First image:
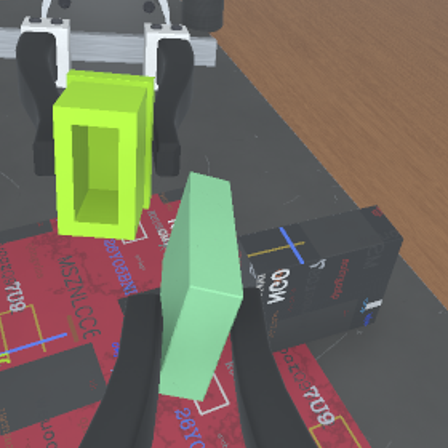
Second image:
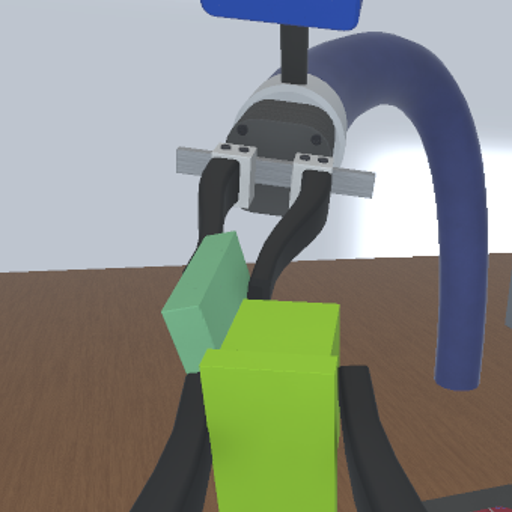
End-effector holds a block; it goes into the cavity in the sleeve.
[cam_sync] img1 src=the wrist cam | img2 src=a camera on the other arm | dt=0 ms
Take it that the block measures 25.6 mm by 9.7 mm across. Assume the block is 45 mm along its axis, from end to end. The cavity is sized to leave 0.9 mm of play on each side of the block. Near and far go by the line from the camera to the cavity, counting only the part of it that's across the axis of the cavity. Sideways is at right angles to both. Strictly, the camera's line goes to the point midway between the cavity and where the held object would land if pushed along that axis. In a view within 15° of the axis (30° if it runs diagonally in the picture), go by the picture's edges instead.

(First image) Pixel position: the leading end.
(195, 221)
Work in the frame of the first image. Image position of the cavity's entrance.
(95, 176)
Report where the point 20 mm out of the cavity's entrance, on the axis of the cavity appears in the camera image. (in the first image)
(78, 215)
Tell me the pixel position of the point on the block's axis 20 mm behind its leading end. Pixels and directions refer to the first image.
(195, 268)
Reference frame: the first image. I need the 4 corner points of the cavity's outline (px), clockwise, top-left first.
(71, 124), (118, 128), (118, 224), (74, 221)
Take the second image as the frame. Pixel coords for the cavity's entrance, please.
(294, 371)
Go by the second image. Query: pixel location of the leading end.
(196, 352)
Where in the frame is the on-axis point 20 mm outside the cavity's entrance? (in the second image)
(306, 323)
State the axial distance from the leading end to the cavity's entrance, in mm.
11.0 mm
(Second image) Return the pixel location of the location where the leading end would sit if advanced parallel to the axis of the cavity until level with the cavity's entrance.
(182, 380)
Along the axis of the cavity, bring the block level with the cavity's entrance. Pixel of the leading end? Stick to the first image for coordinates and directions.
(197, 200)
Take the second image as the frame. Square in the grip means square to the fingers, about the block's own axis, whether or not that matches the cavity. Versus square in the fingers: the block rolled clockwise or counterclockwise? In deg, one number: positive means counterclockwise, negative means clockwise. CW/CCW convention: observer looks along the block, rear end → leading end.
-19
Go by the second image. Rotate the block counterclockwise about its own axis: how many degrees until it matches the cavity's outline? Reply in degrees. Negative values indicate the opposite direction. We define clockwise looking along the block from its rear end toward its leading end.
12
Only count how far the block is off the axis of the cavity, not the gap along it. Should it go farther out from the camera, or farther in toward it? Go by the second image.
Farther in toward the camera, 13.8 mm.
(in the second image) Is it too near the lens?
No
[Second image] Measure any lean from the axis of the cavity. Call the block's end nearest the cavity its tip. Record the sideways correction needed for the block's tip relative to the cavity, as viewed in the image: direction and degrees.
Left, 3°
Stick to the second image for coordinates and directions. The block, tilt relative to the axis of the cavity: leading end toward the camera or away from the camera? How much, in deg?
Toward, 1 deg
